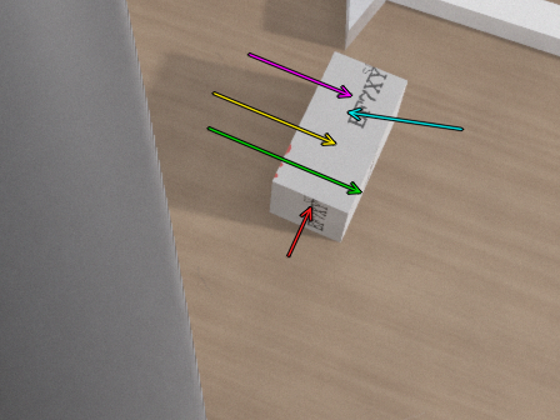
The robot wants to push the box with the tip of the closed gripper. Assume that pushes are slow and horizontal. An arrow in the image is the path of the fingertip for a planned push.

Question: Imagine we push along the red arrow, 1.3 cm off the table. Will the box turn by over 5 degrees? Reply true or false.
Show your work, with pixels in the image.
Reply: The push goes from (288, 255) to (310, 208).
In the image, it goes mostly up.
The center of mass is at (337, 147). Projected to the push's height, it's at (336, 152).
The push's line passes through the center of mass.
Pushing up, through the center of mass, slides it with almost no turn.
Answer: false
